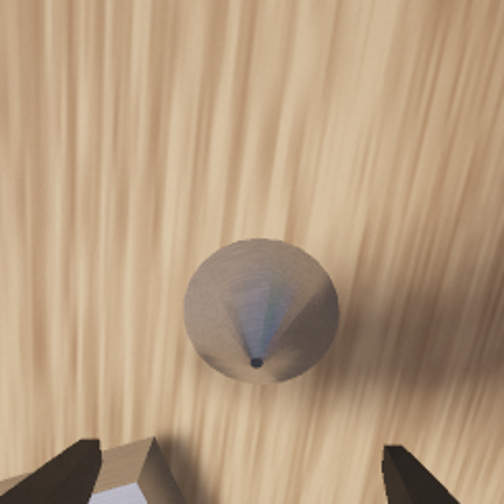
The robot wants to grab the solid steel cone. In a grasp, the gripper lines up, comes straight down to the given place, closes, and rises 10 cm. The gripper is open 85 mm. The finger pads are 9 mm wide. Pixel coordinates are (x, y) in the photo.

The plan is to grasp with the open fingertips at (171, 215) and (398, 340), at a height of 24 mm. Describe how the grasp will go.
The fingers miss it, and close on air.
